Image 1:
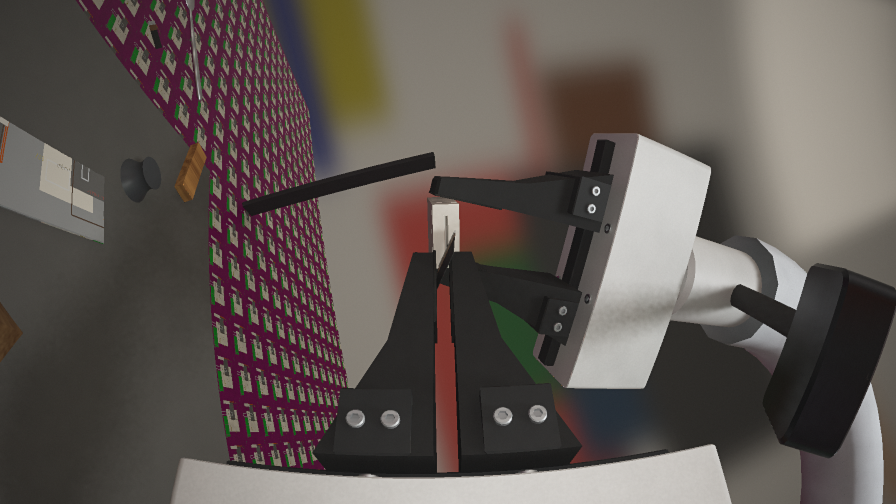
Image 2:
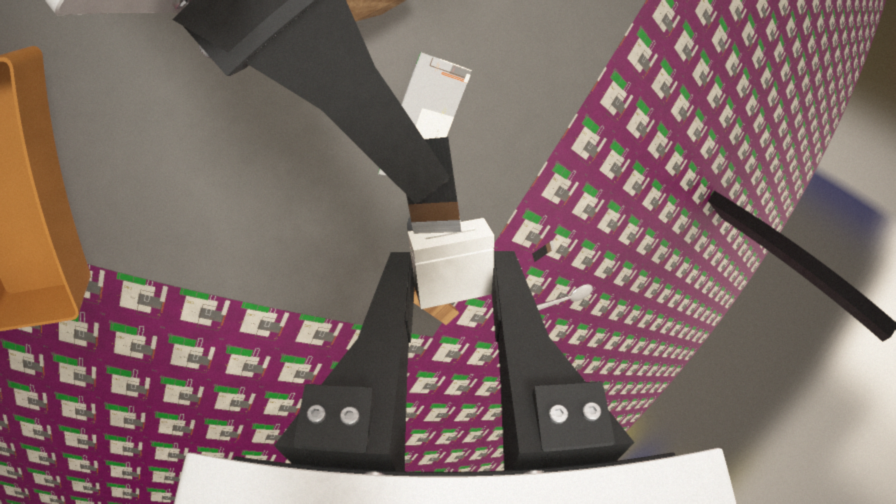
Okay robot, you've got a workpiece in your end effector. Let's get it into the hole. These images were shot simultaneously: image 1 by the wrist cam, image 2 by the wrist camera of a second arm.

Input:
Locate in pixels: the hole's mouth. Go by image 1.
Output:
(446, 236)
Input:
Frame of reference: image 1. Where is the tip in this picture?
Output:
(447, 247)
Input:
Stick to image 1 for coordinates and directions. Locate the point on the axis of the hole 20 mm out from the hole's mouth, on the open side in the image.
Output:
(453, 248)
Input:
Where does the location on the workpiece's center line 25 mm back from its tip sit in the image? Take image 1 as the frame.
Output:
(444, 269)
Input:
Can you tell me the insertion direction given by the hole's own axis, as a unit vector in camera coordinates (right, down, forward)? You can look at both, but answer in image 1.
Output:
[-0.13, -0.25, 0.96]
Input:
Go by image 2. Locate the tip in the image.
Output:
(437, 232)
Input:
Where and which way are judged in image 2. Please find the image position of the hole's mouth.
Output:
(450, 233)
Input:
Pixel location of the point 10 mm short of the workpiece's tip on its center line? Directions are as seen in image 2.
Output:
(432, 203)
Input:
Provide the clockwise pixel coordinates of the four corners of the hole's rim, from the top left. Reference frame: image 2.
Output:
(425, 237), (474, 228), (475, 229), (425, 239)
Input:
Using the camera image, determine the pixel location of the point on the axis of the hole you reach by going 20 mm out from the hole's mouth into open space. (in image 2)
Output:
(447, 176)
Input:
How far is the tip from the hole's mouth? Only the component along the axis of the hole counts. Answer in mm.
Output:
1.2 mm
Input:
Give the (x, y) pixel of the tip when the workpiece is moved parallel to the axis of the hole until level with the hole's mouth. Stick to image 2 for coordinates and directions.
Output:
(437, 235)
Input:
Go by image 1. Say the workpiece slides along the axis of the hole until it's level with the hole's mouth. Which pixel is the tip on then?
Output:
(446, 246)
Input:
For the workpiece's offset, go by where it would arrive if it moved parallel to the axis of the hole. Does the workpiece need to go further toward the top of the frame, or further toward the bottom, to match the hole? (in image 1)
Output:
Further toward the top
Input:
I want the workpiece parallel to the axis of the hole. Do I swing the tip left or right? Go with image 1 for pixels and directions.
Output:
Left
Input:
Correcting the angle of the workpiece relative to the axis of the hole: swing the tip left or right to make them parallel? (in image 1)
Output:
Left
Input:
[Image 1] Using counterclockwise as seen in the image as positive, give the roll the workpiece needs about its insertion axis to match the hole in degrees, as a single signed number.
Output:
24
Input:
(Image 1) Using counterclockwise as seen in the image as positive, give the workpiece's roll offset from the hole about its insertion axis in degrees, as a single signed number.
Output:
-24
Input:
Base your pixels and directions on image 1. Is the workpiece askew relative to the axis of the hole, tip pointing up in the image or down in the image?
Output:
Up
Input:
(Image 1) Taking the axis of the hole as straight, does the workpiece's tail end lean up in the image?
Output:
No
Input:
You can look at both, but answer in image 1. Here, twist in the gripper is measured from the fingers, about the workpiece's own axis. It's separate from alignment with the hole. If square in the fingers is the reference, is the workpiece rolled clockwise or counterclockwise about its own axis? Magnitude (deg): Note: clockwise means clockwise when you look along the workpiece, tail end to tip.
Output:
Clockwise, 25°
